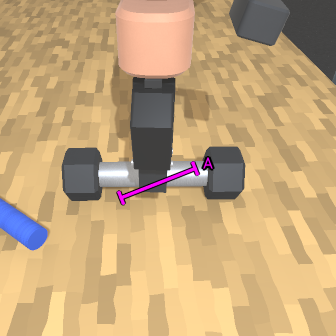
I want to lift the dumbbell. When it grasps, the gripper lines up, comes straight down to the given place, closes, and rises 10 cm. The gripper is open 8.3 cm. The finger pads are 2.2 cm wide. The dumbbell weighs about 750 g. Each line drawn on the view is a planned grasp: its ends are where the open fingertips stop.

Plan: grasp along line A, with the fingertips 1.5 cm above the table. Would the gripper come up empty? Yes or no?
Yes
